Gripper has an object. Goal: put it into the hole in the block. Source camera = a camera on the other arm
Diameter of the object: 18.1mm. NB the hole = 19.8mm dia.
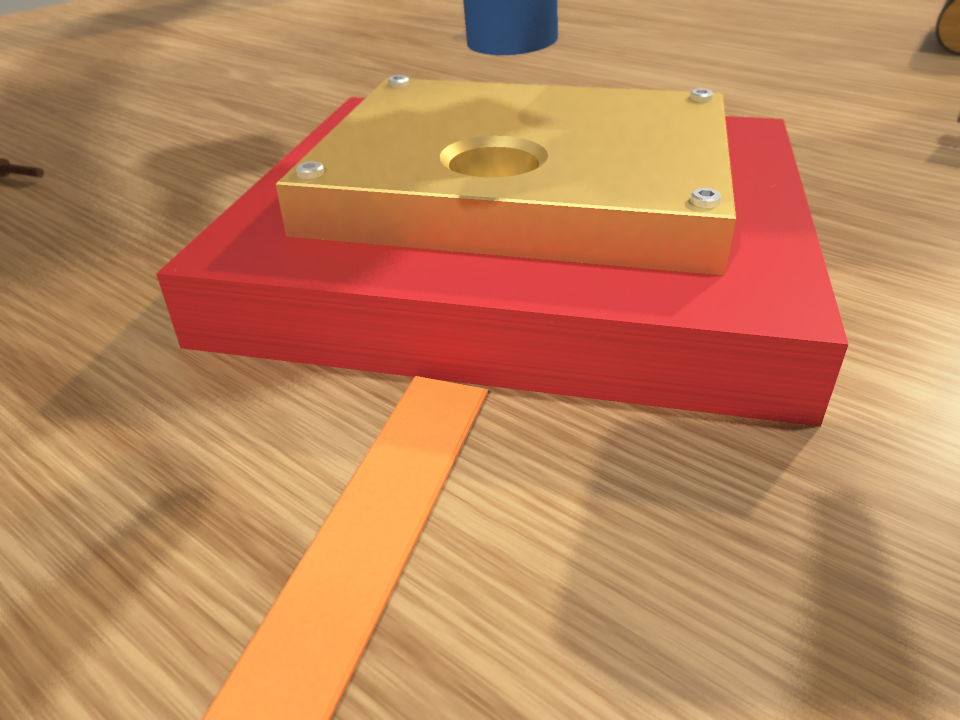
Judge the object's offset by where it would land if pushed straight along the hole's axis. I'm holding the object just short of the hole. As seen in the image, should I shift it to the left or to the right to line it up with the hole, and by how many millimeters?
To the left, 4 mm

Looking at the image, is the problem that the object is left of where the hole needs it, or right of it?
It's right of it.

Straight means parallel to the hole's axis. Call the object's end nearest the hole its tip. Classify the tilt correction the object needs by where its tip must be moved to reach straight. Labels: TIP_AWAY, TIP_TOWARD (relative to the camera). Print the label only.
TIP_TOWARD

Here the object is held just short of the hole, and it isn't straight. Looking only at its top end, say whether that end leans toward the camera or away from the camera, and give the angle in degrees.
Toward the camera, 3°

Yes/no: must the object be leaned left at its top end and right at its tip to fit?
no
